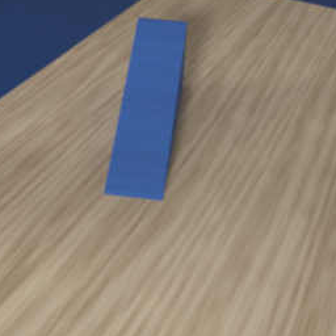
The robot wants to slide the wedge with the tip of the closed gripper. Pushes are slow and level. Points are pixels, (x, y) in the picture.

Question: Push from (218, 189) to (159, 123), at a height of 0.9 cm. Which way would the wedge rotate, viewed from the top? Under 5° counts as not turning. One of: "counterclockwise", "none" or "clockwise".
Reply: clockwise
